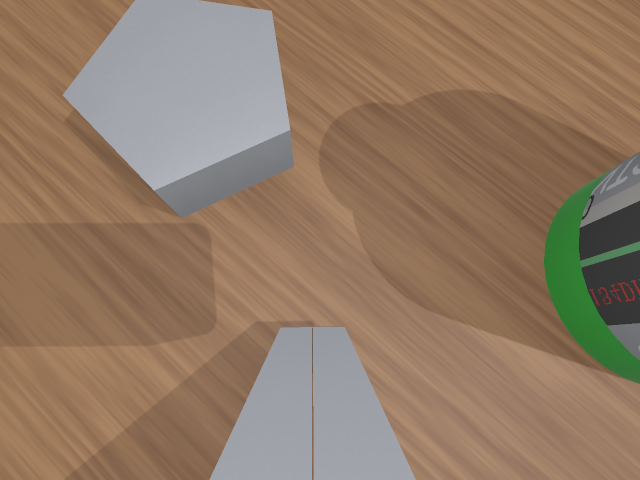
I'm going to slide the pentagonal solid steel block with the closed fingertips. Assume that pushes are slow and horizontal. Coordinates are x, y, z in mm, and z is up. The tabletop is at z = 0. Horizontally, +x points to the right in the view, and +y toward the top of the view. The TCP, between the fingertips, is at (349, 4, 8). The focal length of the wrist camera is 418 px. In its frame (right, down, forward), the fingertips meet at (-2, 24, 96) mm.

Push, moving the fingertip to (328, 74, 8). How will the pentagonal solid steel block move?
It slides, and turns counterclockwise by about 30° (seen from above).
